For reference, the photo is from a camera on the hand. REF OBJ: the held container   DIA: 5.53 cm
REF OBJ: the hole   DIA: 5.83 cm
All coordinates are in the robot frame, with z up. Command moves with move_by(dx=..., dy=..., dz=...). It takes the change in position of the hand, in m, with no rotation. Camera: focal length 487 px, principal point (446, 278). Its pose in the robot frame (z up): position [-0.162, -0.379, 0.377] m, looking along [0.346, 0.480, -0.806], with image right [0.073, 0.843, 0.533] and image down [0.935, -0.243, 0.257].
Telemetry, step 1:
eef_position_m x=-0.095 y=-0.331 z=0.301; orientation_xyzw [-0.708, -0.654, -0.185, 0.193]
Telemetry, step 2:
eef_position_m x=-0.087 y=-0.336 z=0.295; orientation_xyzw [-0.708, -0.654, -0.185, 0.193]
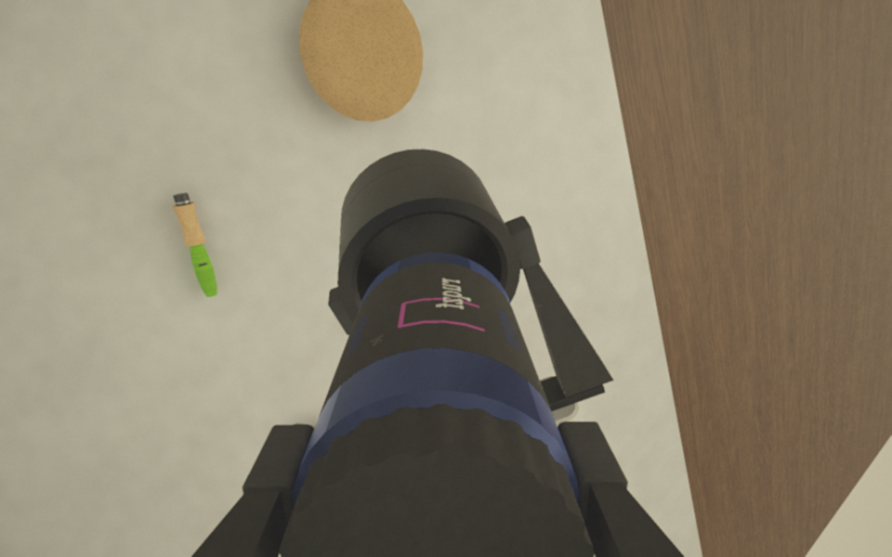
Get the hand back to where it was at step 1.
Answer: move_by(dx=-0.008, dy=0.005, dz=0.006)
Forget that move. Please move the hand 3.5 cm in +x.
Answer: move_by(dx=0.035, dy=0.000, dz=0.000)
